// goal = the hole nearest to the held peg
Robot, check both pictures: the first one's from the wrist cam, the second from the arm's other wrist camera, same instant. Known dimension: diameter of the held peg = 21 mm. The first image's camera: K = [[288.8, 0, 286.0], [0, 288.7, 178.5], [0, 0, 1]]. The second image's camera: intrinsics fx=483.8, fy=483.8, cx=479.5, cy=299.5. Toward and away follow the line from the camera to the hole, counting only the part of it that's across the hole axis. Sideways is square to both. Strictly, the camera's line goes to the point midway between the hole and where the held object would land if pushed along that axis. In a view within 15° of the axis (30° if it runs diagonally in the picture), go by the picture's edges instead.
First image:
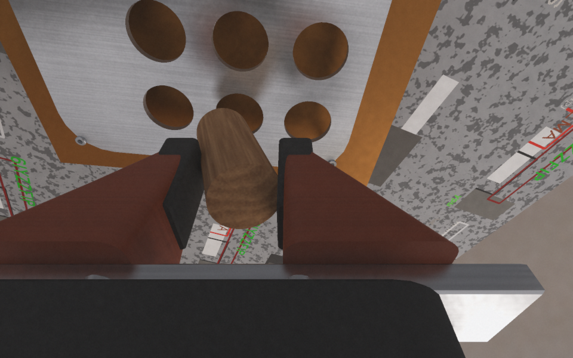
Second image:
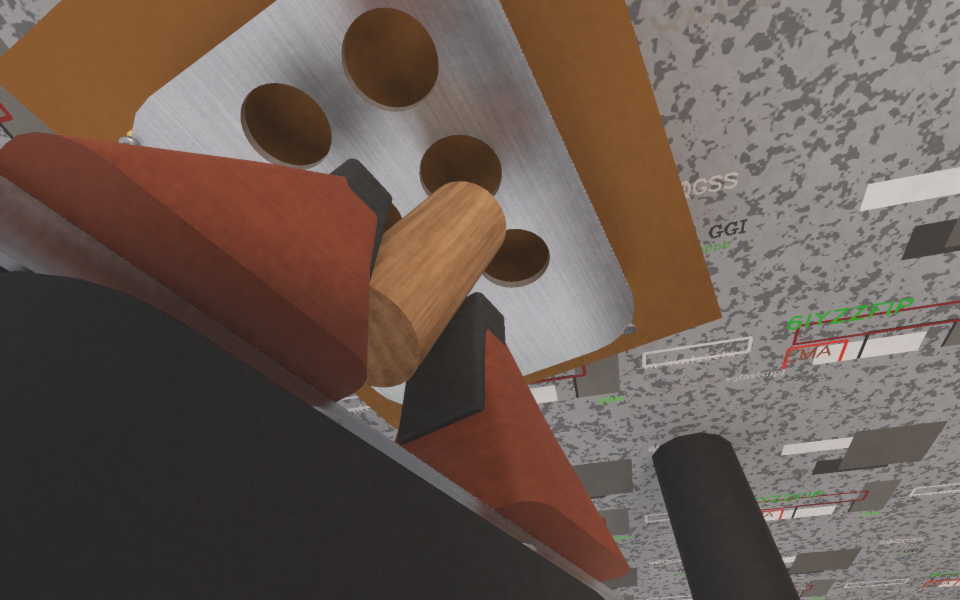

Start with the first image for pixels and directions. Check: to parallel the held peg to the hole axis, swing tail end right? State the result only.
no
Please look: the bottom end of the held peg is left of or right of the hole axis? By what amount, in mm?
4.7 mm left
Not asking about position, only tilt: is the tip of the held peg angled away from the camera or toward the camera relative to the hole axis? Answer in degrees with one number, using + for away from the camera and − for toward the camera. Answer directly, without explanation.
16
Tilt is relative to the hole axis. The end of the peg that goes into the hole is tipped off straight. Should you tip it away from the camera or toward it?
toward
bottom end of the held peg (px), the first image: [223, 133]
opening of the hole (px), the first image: [239, 116]
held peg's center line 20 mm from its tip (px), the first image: [230, 153]
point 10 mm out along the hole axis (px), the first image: [236, 127]
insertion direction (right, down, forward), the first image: [0.00, -0.65, 0.76]
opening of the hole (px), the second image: [460, 175]
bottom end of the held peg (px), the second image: [465, 223]
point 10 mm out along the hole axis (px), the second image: [459, 193]
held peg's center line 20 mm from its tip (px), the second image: [433, 258]
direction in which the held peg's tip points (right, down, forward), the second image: [0.32, -0.50, 0.81]
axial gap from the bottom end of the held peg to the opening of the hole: 16.8 mm
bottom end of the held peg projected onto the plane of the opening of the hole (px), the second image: [466, 190]
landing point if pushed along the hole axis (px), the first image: [229, 113]
